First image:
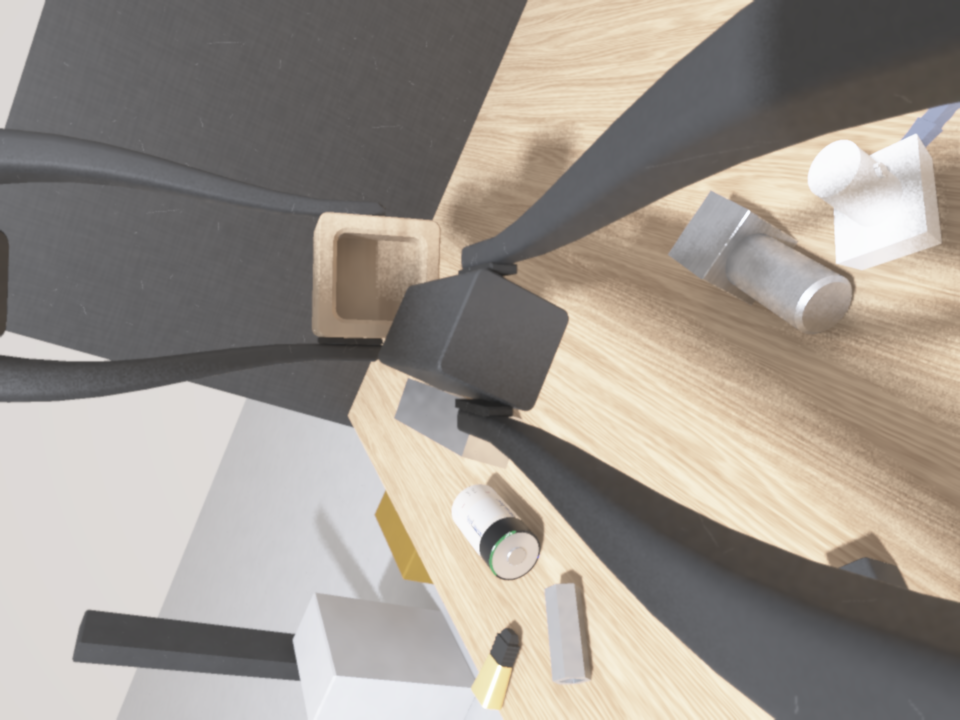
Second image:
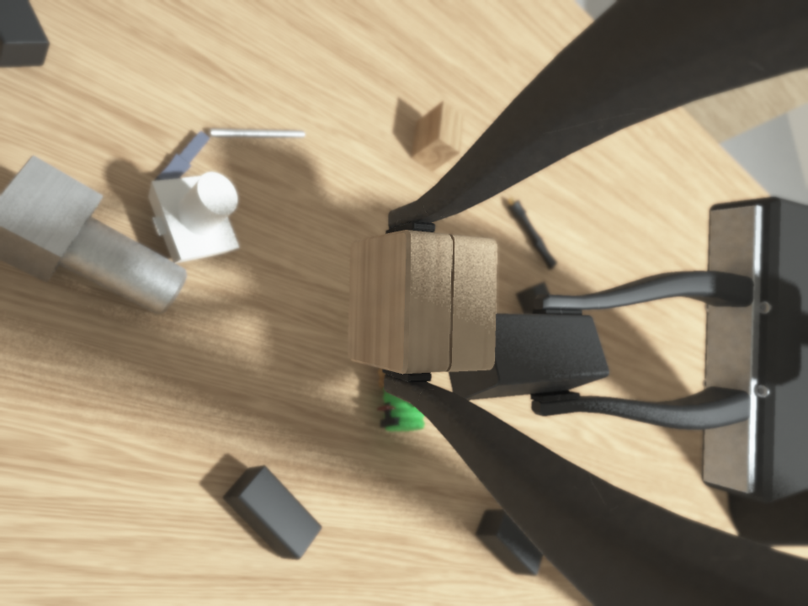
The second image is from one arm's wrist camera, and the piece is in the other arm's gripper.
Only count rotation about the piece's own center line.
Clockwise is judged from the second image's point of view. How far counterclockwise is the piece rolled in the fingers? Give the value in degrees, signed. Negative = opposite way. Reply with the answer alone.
23
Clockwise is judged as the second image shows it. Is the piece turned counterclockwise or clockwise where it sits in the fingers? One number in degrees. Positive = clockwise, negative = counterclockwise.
-23
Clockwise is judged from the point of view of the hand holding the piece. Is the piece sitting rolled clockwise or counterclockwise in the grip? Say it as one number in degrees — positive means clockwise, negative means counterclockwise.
23
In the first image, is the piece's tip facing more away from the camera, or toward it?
Away
